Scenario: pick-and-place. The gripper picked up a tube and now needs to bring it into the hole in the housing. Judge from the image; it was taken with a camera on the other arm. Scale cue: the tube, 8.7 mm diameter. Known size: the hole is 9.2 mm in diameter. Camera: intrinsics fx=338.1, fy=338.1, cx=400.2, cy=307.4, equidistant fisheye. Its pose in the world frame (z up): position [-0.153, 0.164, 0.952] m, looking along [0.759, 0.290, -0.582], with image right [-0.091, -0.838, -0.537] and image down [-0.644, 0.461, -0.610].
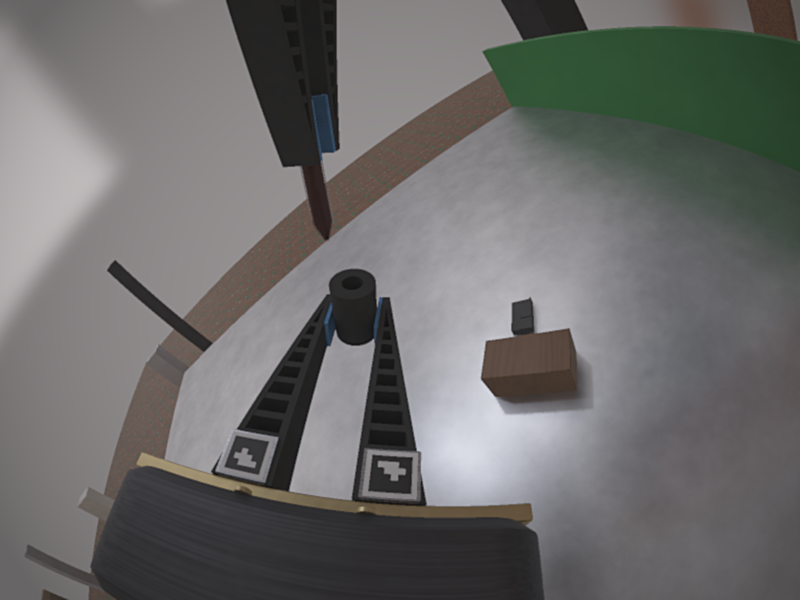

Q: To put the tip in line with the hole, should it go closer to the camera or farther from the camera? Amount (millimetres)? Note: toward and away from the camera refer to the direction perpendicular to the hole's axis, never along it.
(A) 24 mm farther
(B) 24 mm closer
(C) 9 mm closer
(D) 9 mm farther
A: C
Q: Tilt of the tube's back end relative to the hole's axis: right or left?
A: Left
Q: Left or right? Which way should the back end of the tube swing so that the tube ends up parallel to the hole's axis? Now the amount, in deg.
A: Right, 5 degrees
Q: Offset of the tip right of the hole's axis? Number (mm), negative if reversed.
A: -9
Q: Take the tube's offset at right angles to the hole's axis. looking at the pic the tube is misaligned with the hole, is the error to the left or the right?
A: to the left
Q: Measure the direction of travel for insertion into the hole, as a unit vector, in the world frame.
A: [0.07, 0.55, -0.83]
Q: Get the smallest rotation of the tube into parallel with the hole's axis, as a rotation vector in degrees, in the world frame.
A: [5, -2, -1]
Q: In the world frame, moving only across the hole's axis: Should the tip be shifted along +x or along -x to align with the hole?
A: -x
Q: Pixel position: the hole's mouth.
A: [352, 282]
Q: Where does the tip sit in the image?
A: [326, 240]
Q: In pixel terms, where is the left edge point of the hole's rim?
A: [341, 284]
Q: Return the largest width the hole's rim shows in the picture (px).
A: 22 px
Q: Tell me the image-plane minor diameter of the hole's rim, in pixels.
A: 14 px
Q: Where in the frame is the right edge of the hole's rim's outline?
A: [363, 281]
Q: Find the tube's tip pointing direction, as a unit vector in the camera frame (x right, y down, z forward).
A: [0.07, 0.74, 0.67]
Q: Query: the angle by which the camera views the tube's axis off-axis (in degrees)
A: 61 degrees
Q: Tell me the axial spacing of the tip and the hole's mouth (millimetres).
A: 17 mm
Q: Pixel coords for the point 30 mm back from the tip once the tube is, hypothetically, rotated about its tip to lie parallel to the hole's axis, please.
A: [319, 172]
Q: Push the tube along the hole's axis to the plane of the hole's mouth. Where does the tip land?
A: [331, 272]
